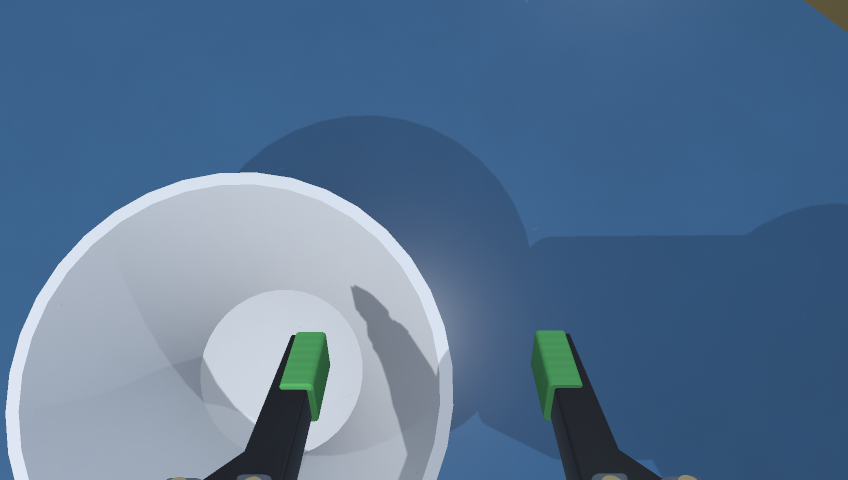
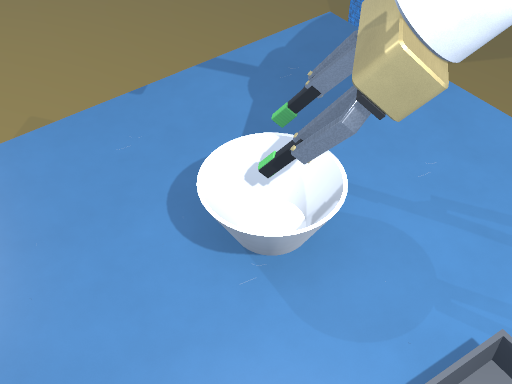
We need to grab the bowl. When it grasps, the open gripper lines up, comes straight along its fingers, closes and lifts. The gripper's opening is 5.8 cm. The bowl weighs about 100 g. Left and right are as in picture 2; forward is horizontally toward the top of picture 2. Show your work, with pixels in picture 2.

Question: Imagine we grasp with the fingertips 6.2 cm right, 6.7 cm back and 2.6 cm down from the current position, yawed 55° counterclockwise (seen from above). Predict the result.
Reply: Open fingertips: (322, 204) and (377, 241)
Their height above the table: 1.8 cm
Way in: a finger hits the bowl at (335, 156).
Answer: A finger hits the bowl on the way in.
